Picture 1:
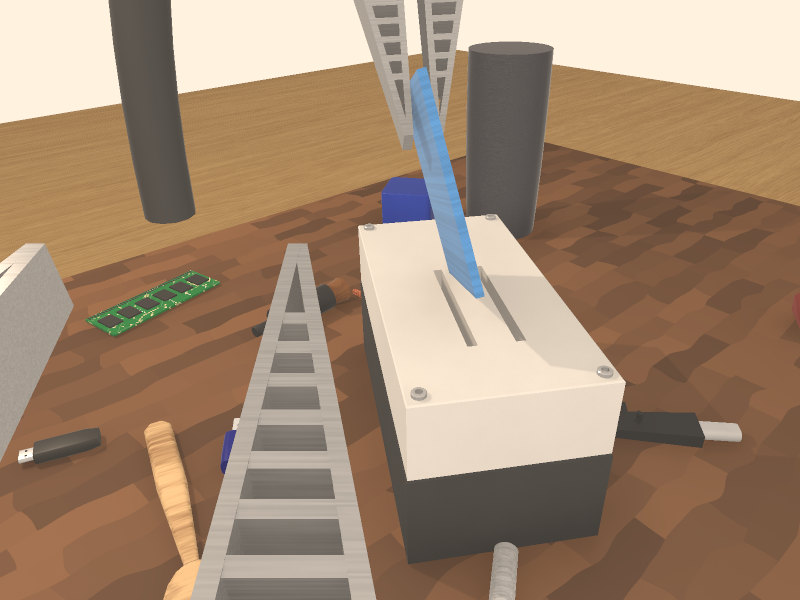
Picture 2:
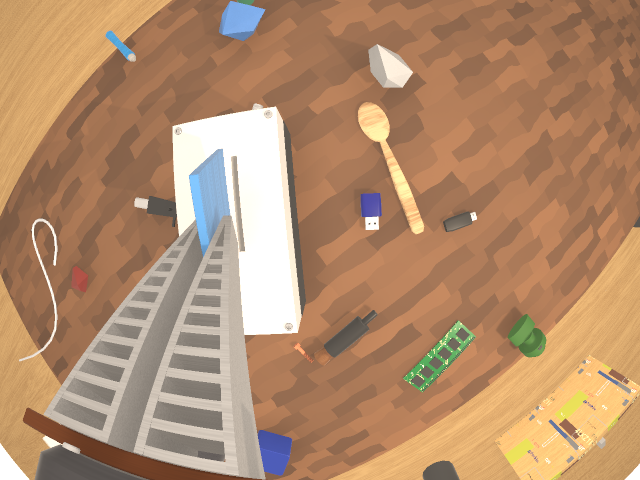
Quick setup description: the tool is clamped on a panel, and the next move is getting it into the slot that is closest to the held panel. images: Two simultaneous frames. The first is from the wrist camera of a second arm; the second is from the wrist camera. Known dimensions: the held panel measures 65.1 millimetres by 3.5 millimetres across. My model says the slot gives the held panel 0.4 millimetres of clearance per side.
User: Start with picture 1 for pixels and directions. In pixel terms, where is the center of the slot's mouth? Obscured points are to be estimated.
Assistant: (453, 304)
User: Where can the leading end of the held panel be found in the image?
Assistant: (464, 283)
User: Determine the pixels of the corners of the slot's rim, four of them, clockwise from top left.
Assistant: (432, 270), (441, 269), (477, 345), (467, 346)
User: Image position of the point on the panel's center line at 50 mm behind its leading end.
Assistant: (434, 166)
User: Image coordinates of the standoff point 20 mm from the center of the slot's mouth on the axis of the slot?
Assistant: (454, 262)
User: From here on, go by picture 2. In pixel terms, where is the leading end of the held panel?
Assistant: (225, 198)
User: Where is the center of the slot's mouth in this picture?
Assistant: (237, 203)
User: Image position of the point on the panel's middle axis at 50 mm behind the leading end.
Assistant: (216, 226)
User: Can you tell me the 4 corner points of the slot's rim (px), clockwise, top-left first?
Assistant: (230, 156), (236, 155), (245, 251), (239, 251)
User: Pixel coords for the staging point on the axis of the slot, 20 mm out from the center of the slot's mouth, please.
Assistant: (227, 202)
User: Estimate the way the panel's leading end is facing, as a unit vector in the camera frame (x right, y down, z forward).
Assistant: [-0.21, -0.40, 0.89]
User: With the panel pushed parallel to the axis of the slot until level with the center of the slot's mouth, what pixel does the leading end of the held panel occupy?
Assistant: (231, 199)
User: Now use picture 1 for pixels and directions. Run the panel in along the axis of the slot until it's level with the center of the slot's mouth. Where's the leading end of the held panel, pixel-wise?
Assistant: (464, 306)
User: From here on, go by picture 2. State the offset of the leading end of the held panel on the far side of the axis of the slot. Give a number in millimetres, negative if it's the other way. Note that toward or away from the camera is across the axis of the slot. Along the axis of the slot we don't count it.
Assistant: 4.6
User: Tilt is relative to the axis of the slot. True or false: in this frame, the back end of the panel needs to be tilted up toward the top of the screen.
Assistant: True
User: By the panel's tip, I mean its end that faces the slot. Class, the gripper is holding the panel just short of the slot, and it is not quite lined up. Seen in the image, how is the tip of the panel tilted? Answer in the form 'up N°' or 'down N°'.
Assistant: up 16°
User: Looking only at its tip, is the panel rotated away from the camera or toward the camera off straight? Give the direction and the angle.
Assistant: Away from the camera, 16°
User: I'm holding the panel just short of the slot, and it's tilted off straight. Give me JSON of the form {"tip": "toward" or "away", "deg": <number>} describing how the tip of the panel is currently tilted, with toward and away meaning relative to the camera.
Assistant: {"tip": "away", "deg": 16}
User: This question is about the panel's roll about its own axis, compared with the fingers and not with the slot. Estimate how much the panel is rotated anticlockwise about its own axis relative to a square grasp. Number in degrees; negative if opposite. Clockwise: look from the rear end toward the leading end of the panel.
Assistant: 1
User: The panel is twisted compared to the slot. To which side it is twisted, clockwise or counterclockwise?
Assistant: Clockwise
